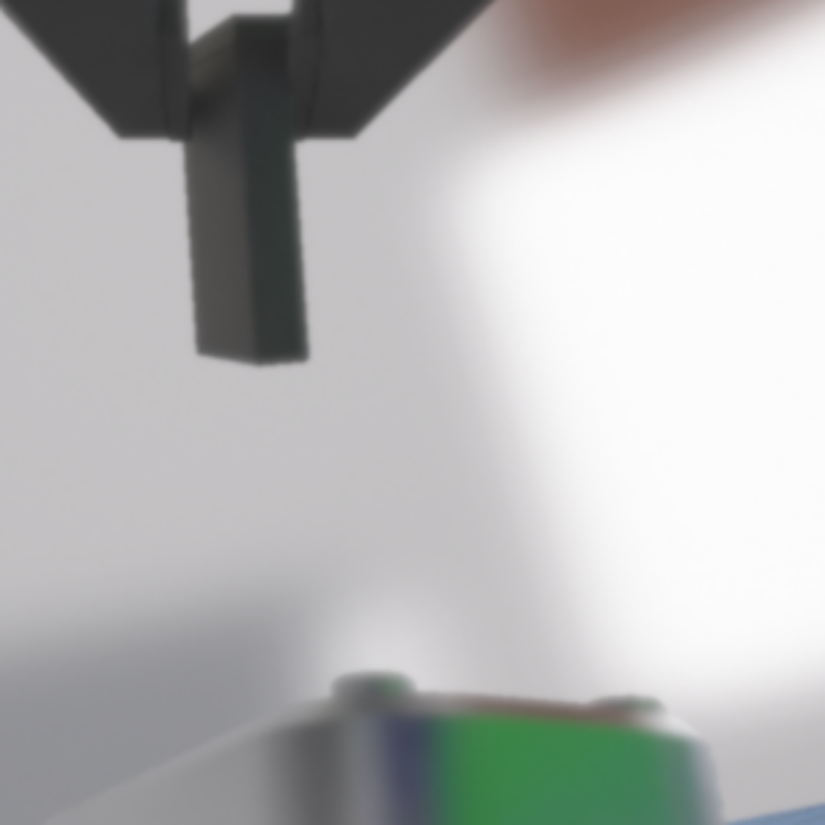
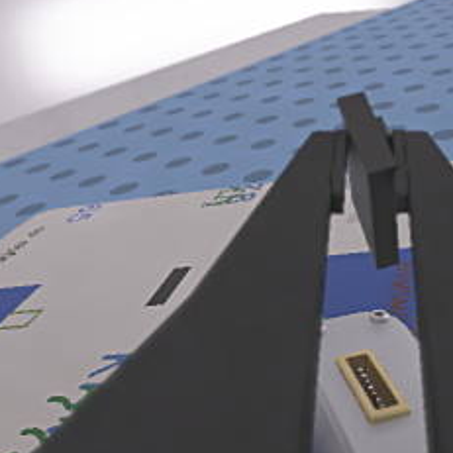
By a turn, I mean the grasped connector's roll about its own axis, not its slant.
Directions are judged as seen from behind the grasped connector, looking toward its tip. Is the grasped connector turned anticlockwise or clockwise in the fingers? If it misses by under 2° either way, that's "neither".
anticlockwise
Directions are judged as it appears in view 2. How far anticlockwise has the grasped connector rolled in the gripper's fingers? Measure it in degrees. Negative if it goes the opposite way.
17
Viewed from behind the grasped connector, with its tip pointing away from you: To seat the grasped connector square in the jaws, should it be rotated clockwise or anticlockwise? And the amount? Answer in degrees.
clockwise, 17°
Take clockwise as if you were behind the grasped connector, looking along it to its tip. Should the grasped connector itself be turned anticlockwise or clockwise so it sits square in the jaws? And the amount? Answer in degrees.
clockwise, 17°
